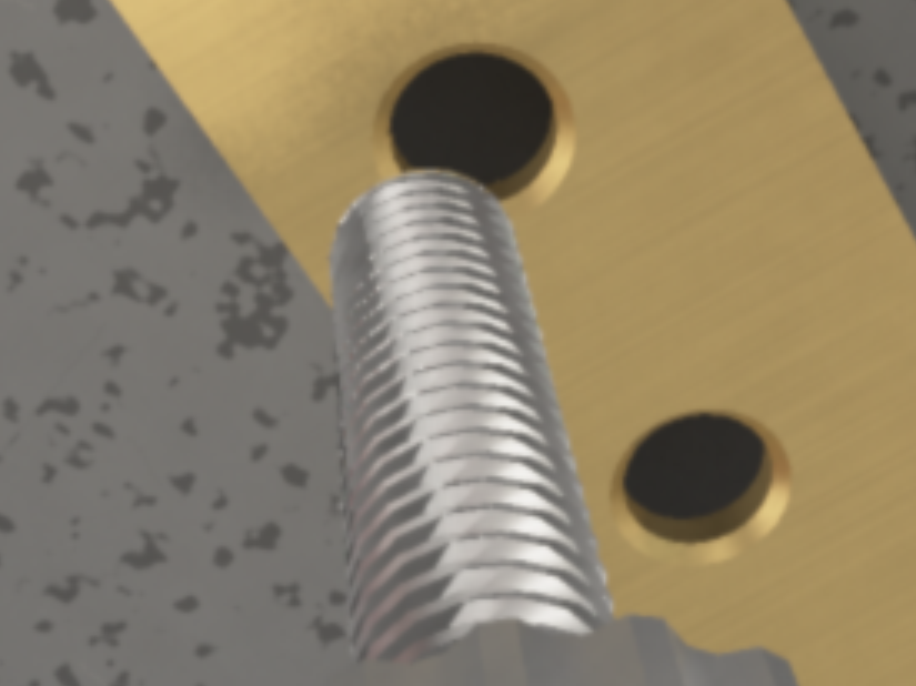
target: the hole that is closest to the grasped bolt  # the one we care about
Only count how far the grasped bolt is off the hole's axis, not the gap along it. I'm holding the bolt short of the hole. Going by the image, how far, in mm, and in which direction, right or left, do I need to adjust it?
7.3 mm, right
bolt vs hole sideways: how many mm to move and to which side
7.3 mm, right
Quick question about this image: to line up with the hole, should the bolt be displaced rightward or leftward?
It should be displaced rightward.
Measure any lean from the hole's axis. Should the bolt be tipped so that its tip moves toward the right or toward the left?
Its tip should move toward the right.
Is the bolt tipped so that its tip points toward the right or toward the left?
Its tip points toward the left.
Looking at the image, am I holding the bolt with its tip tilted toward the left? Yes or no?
Yes
